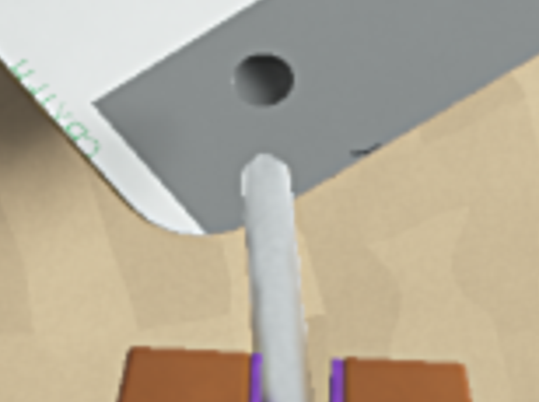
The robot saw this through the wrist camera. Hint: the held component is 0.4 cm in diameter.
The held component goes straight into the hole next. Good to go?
Yes. It's lined up and straight, so push it straight in.
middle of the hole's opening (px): [262, 80]
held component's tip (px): [264, 159]
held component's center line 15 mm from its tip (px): [274, 279]
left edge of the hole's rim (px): [231, 83]
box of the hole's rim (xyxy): [231, 53, 294, 106]
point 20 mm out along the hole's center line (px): [275, 220]
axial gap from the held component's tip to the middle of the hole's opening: 12.3 mm
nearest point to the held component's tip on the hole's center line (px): [270, 162]
